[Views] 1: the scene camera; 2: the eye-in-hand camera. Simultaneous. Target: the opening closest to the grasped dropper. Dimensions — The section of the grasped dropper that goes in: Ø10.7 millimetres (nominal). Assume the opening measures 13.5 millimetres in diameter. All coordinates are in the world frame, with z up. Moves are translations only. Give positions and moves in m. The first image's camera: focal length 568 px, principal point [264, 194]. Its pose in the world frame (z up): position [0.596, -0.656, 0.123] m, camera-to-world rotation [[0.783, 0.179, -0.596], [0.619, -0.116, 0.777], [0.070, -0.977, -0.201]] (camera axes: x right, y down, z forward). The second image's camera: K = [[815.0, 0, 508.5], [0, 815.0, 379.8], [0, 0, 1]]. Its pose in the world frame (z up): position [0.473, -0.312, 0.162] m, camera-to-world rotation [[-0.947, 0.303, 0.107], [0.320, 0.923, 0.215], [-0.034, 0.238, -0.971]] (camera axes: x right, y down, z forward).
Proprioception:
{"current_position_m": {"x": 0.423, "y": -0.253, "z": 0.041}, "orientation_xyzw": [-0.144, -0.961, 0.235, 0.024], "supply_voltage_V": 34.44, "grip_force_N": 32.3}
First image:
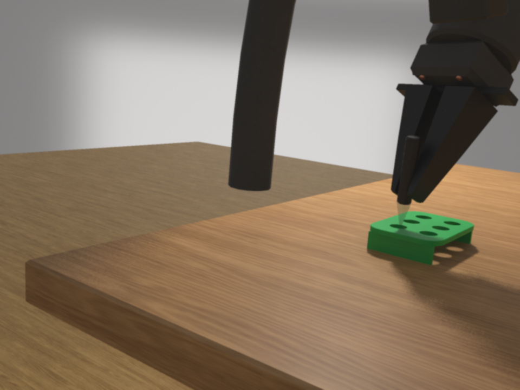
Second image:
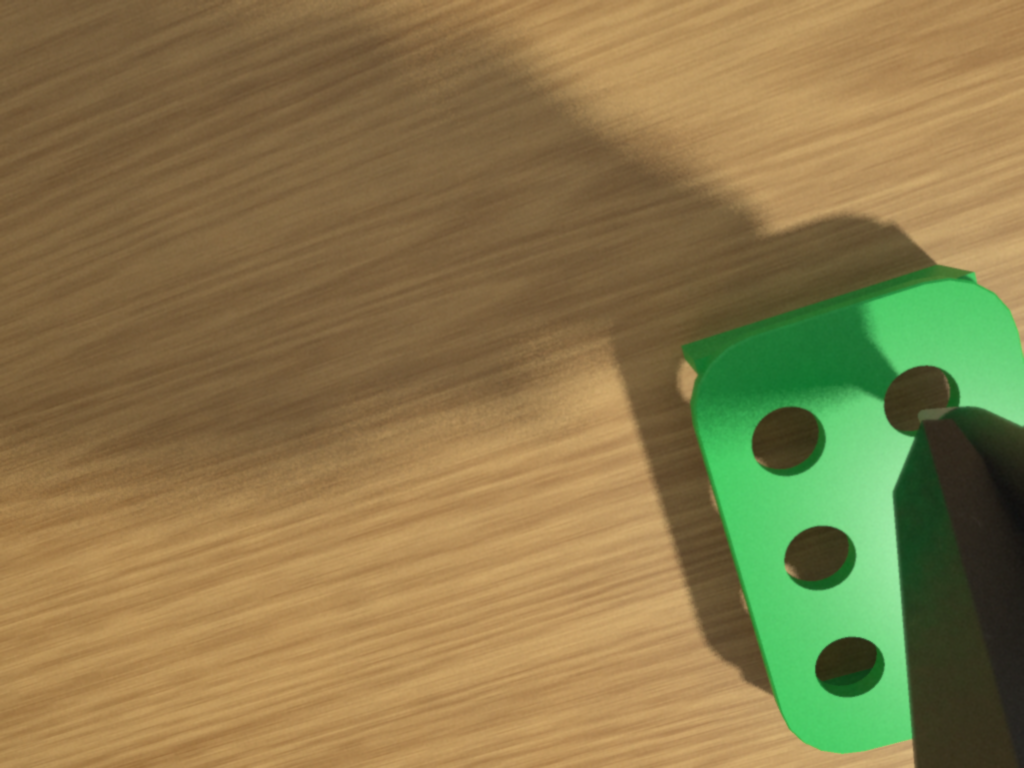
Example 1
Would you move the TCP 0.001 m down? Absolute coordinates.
{"x": 0.423, "y": -0.253, "z": 0.040}
